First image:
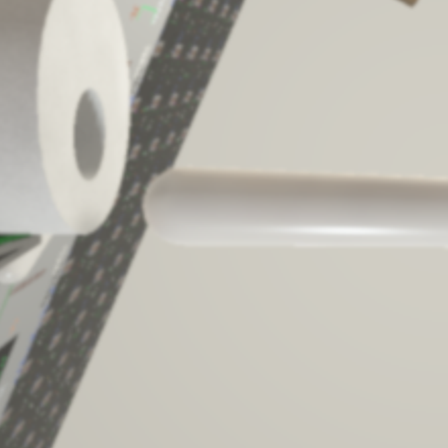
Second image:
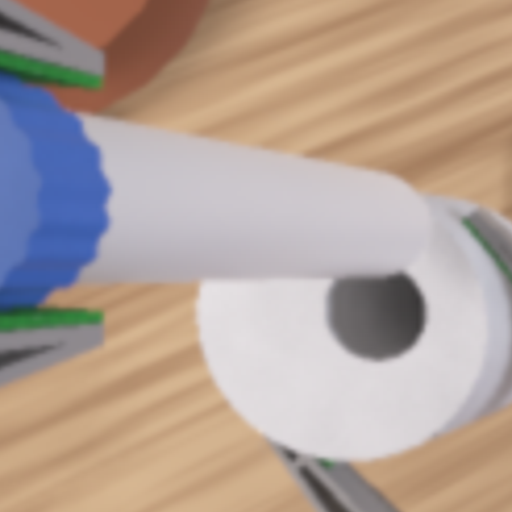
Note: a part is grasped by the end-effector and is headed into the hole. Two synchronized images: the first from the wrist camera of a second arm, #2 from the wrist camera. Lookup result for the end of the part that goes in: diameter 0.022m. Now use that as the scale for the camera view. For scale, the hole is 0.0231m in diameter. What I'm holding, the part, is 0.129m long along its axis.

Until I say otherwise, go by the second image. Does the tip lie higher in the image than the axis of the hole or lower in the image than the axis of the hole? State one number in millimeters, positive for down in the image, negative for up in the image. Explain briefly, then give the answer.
Tip at x=394, y=226, hole at x=375, y=311
Gap along the axis ≈ 10.1 mm
Pushed straight in, it lands at x=412, y=227
Its miss has a component of 83.5 px up in the image
Scale that way ≈ 4.39 px/mm
Offset = 83.5 / 4.39 = 19.0 mm
=> -19.0
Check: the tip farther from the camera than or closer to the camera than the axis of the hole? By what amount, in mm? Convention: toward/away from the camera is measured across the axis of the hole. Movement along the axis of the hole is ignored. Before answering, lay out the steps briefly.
The second image: tip at x=394, y=226, hole at x=375, y=311
The first image: tip at x=145, y=204, hole at x=90, y=134
Let g be the gap along the axis, d the offset away from the second image's camera, and s the offset downward in the second image
s ≈ -19.0 mm
In the second image it looks -6.4 mm out along the axis: 0.38 g + 0.92 d + 0.08 s = -6.4
In the first image it looks 12.8 mm out along the axis: 0.96 g + 0.16 d - 0.24 s = 12.8
Solving: g = 10.2 mm, d = -9.5 mm
=> Closer, 9.5 mm
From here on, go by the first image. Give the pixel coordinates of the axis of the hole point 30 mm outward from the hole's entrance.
x=220, y=142
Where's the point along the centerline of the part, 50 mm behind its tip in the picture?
x=330, y=209
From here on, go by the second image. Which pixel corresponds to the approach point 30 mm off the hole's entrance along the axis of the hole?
x=313, y=317
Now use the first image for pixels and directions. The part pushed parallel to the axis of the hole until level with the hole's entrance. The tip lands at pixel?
x=103, y=203
